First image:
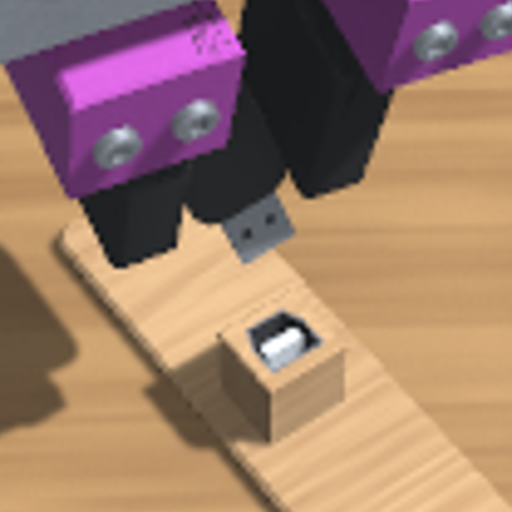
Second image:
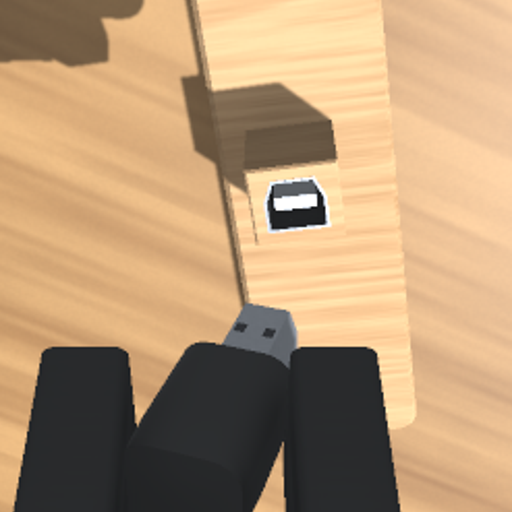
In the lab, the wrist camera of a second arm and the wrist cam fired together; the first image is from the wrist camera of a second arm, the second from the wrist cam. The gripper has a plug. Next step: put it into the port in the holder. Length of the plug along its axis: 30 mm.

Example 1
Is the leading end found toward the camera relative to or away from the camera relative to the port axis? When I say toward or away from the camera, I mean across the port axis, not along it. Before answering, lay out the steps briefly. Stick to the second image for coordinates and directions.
The second image: leading end at (267, 330), port at (295, 204)
The first image: leading end at (259, 232), port at (281, 338)
Let g be the gap along the axis, d the offset away from the second image's camera, and s the offset to the right in the second image
s ≈ -4.3 mm
In the second image it looks 15.6 mm out along the axis: 0.49 g + 0.87 d + 0.03 s = 15.6
In the first image it looks 14.0 mm out along the axis: 0.59 g - 0.7 d + 0.4 s = 14.0
Solving: g = 28.8 mm, d = 1.8 mm
Answer: Away
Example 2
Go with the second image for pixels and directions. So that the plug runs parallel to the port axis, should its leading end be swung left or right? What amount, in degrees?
Left, 16 degrees
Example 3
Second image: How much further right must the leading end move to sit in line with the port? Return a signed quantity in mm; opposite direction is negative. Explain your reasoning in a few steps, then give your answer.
Leading end at (267, 330), port at (295, 204)
Gap along the axis ≈ 28.7 mm
Pushed straight in, it lands at (267, 216)
Its miss has a component of 28.7 px left
Scale that way ≈ 6.6 px/mm
Offset = 28.7 / 6.6 = 4.3 mm
Answer: 4.3
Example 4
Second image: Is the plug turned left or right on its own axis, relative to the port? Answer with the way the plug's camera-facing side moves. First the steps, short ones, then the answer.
Across its leading end, its midline runs from (236, 324) to (298, 336)
Matched to the port, that would run from (237, 328) to (298, 332)
So it's rolled about 9° right
Answer: Right
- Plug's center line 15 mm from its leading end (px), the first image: (224, 166)
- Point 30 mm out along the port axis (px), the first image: (280, 204)
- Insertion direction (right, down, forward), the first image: [0.05, 0.49, 0.87]
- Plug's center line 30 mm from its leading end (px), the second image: (181, 493)
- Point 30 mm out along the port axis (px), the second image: (302, 323)
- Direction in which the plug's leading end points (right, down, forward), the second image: [0.32, -0.40, 0.86]
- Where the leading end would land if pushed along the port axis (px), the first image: (262, 359)
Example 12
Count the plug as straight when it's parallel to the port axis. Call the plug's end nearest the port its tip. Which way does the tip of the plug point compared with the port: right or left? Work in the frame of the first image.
Right
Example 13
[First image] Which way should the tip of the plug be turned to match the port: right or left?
Left
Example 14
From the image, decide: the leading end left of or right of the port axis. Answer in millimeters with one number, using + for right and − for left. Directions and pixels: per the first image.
-2.9
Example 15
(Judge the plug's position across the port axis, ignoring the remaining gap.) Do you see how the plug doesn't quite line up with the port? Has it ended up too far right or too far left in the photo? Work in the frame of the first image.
It's ended up too far left.
